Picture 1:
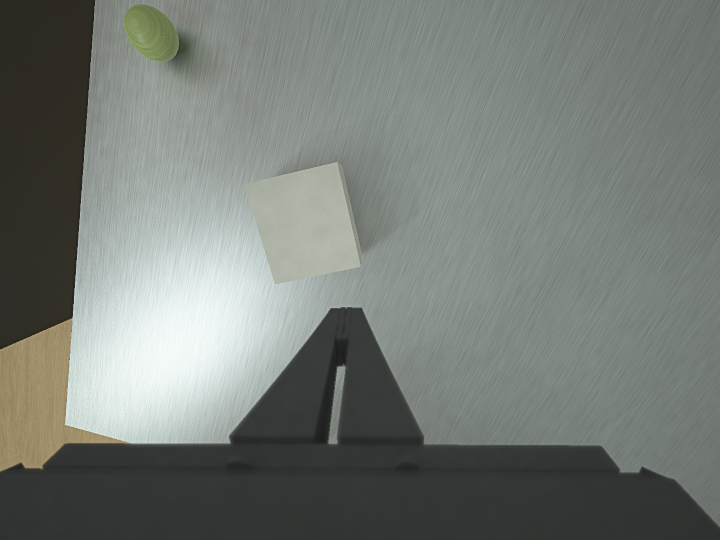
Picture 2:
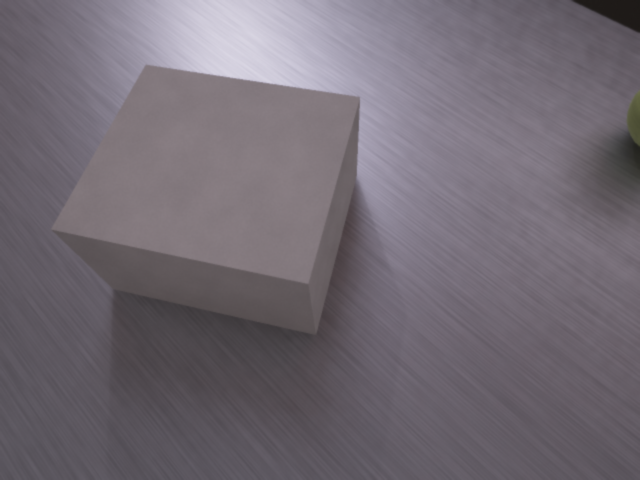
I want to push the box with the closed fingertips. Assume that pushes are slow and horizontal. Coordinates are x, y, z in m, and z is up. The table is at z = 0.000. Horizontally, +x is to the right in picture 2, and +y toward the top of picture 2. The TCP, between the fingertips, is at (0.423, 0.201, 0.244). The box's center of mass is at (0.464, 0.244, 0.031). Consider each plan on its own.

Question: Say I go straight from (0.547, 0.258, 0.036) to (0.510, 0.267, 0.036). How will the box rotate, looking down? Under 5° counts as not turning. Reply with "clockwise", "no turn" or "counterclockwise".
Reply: counterclockwise

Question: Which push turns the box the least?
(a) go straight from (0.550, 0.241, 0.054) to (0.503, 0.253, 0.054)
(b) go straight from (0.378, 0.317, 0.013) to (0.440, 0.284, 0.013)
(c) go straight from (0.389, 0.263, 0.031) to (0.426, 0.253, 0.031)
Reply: (c)

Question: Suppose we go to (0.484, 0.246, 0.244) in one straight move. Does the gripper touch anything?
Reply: No

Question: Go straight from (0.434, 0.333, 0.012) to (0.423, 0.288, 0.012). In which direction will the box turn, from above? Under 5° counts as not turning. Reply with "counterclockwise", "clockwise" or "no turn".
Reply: counterclockwise

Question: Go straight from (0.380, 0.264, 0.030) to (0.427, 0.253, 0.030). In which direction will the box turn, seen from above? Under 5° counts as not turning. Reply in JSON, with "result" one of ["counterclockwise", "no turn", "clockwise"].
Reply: {"result": "no turn"}
